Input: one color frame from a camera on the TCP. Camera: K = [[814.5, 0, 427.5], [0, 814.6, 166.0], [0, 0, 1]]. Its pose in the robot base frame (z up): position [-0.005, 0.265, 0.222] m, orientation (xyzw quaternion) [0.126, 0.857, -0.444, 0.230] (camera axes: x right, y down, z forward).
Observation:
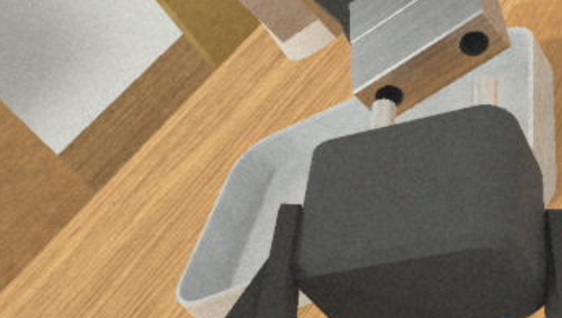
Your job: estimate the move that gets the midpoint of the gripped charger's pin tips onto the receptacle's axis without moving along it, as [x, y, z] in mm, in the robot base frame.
[0.0, 0.0, -0.3]
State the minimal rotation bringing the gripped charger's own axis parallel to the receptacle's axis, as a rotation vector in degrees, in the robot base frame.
[4, 2, 12]
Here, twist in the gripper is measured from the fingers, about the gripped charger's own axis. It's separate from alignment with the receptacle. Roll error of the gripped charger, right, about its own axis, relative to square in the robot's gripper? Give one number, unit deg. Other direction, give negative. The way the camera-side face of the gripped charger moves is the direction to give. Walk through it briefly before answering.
Across its tip, its midline runs from (374, 108) to (496, 78)
Square in the fingers, that would run from (367, 90) to (499, 97)
So it's rolled about 23° left
Final answer: -23
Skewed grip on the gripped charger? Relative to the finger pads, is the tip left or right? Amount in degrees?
Right, 2 degrees
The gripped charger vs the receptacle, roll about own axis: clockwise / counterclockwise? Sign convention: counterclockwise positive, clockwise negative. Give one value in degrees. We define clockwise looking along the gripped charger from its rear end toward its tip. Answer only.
-13
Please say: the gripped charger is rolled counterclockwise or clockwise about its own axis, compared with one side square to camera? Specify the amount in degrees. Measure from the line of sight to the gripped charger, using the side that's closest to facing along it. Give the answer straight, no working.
Counterclockwise, 25 degrees
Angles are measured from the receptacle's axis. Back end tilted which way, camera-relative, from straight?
Away from the camera.
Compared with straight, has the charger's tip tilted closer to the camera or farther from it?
Closer to the camera.
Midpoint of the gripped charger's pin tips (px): (433, 93)
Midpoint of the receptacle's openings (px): (430, 70)
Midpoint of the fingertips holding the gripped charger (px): (423, 212)
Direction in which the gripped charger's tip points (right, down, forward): [0.06, -0.78, 0.62]
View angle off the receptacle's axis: 36 degrees
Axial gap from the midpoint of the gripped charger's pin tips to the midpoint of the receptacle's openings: 7.2 mm
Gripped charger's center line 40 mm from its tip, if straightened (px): (458, 265)
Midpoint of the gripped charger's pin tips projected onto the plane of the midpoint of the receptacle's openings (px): (429, 69)
